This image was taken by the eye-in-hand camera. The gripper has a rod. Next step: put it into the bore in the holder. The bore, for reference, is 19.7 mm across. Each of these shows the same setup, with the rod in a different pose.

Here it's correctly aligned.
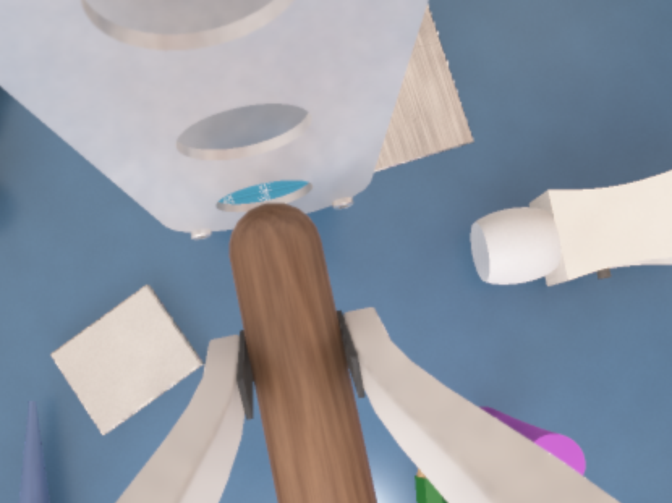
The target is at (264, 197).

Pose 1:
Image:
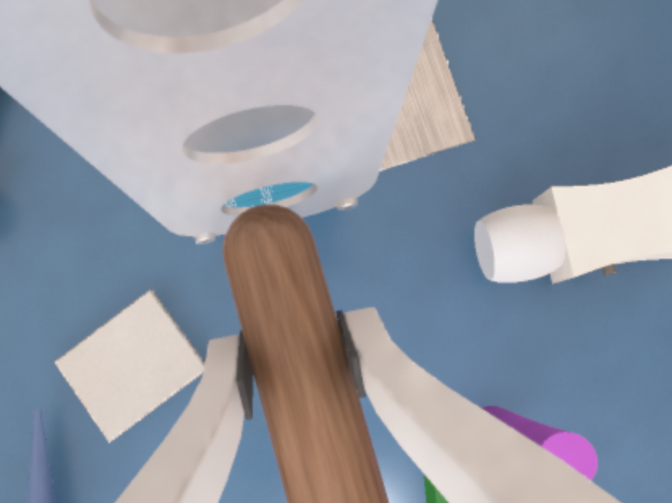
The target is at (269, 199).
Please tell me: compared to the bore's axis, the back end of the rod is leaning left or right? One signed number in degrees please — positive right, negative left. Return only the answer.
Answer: 3
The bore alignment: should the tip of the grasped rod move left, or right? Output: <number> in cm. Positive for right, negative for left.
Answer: 0.27
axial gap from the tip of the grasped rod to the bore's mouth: 0.09 cm

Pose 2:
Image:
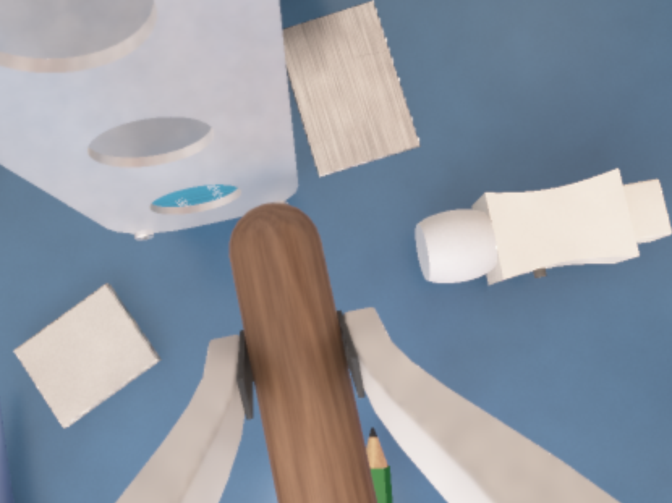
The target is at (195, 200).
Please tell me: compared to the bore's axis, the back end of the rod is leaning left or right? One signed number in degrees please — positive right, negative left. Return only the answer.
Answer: 0
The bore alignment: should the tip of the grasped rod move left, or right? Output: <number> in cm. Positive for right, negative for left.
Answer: -1.40
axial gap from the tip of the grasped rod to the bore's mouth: 0.59 cm

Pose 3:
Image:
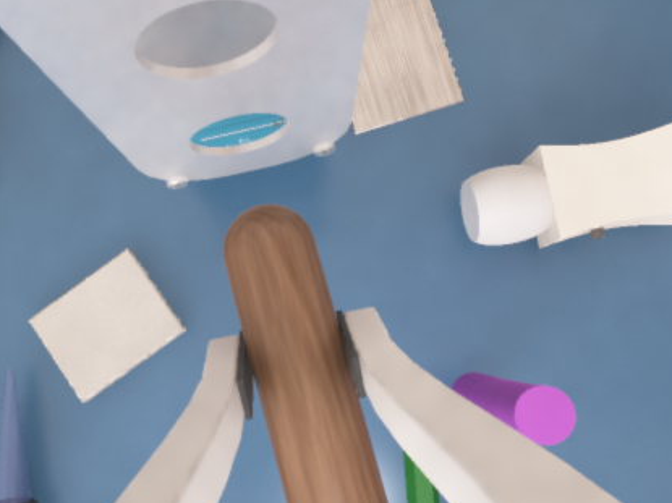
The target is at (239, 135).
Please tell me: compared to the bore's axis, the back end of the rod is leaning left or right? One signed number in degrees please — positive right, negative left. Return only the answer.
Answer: 3
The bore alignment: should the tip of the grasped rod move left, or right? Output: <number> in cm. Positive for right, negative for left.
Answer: -0.06
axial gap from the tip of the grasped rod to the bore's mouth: 1.27 cm
